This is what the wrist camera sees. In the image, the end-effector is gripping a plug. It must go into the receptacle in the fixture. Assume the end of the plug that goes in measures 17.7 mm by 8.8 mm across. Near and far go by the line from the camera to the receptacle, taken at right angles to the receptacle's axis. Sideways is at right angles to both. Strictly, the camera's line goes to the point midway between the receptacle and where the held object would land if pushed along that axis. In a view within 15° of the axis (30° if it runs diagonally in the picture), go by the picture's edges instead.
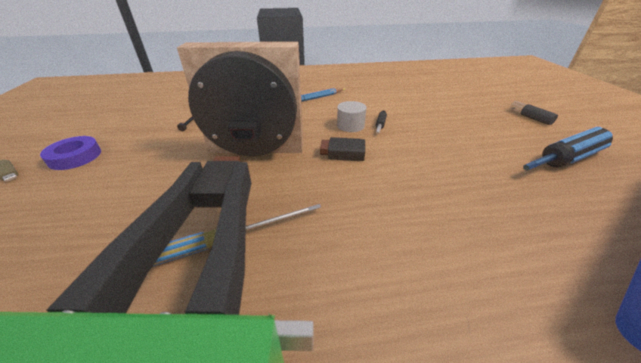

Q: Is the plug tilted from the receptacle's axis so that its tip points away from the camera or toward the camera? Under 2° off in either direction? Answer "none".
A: none
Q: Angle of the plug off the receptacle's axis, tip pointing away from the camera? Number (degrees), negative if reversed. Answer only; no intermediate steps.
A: 0
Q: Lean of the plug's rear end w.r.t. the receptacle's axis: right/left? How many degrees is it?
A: 0°
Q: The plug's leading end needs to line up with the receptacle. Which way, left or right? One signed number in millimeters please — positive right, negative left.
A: 0.7
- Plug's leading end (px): [228, 161]
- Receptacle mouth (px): [242, 134]
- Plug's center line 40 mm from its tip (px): [211, 196]
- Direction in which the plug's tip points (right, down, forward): [0.02, -0.62, 0.78]
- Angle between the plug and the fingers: 0°
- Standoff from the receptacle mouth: 40.2 mm
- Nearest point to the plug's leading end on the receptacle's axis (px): [229, 161]
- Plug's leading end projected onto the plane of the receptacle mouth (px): [241, 134]
